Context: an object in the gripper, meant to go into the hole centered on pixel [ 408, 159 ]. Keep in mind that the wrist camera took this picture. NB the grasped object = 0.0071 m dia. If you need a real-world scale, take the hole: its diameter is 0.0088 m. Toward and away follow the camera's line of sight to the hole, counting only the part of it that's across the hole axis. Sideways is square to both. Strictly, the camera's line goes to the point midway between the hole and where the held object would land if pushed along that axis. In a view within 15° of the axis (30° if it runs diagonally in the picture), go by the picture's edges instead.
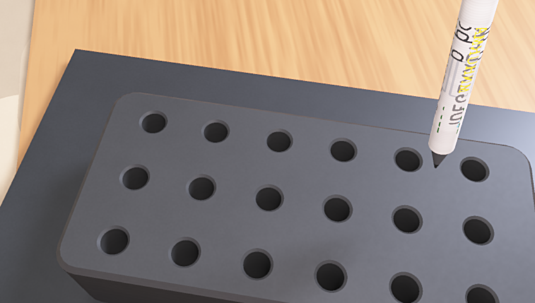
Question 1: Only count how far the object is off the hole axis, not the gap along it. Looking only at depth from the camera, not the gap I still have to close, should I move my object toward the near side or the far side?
Toward the far side.
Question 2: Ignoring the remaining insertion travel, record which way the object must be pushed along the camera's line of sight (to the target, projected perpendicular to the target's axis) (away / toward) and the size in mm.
Away, 15 mm
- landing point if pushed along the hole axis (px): (412, 203)
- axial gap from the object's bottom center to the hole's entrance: 25 mm
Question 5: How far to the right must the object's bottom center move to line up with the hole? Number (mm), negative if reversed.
-9
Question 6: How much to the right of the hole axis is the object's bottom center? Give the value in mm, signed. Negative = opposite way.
9
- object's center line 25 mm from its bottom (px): (451, 107)
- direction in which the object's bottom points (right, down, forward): [0.09, 0.64, 0.76]
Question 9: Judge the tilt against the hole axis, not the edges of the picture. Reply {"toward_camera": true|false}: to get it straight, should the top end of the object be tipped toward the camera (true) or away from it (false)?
{"toward_camera": true}
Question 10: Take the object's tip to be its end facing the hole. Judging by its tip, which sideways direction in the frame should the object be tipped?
Left
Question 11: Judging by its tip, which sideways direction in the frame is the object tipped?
Right
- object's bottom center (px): (435, 167)
